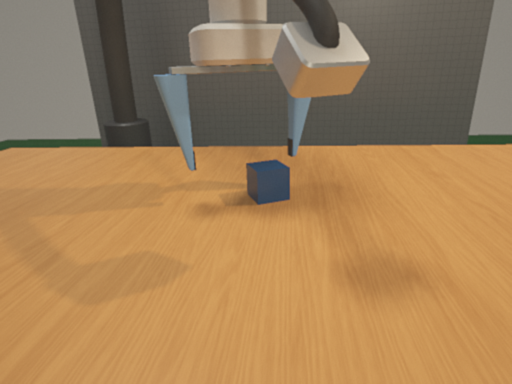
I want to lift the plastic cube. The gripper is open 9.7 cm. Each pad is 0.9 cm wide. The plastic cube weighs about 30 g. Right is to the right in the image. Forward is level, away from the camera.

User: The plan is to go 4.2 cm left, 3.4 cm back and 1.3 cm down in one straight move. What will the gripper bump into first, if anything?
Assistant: The plastic cube
